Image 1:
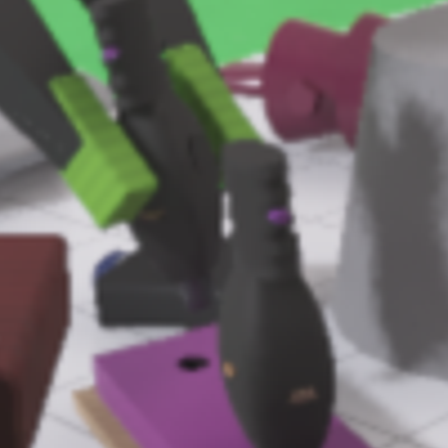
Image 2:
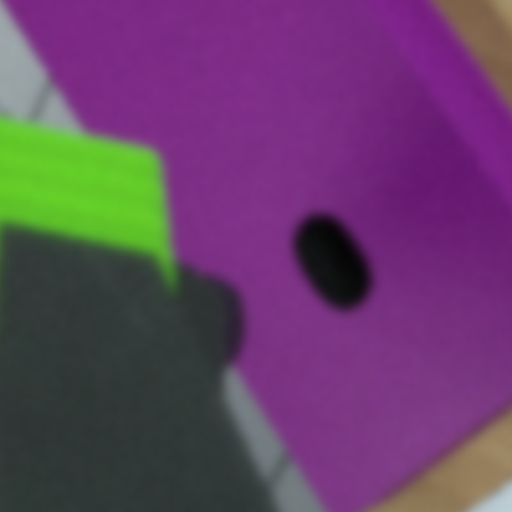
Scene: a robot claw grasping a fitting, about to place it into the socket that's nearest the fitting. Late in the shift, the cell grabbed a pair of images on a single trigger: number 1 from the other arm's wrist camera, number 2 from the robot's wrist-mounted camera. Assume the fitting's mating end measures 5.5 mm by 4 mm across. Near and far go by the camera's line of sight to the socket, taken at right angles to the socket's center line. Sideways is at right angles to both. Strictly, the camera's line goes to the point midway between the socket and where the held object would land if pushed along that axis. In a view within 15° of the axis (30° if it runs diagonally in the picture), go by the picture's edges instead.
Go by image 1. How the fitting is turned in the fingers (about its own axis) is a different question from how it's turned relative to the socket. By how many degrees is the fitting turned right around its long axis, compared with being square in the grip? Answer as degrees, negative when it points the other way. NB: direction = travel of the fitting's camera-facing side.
23

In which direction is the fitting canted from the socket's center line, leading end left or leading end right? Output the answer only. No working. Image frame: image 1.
right

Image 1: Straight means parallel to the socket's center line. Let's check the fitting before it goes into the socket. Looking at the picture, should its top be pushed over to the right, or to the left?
Right

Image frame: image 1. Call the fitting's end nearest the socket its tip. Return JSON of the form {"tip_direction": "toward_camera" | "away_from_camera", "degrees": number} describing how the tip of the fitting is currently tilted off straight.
{"tip_direction": "toward_camera", "degrees": 3}

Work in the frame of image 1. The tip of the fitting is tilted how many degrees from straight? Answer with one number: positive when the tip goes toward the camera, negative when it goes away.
+3°

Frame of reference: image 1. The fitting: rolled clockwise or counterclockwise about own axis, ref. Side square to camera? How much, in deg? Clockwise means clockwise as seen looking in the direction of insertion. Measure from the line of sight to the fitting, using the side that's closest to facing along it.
Hard to tell from this view: probably between 50 degrees clockwise and 4 degrees counterclockwise. A closer look or another angle would help.

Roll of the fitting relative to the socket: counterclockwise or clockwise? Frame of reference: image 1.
clockwise

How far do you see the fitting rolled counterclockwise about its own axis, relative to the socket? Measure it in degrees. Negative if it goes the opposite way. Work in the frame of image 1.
-40

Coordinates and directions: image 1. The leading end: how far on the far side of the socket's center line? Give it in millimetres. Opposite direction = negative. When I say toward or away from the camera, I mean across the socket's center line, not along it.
0.7

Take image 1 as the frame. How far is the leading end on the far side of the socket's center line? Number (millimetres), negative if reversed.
0.7

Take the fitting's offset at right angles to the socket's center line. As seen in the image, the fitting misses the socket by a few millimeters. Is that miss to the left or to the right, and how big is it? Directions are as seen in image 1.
To the right, 2.5 mm

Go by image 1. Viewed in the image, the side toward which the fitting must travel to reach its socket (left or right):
Left
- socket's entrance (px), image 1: (192, 363)
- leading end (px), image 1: (202, 304)
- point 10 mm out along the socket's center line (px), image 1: (184, 298)
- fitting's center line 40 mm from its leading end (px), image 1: (126, 33)
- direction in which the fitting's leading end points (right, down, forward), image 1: [0.25, 0.92, 0.31]
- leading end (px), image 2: (218, 317)
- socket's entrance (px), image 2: (332, 261)
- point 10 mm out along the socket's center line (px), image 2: (231, 301)
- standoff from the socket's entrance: 8.5 mm
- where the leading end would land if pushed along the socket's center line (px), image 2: (303, 283)
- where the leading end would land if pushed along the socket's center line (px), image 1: (209, 359)

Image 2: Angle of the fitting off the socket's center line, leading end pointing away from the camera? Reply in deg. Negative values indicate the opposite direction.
8
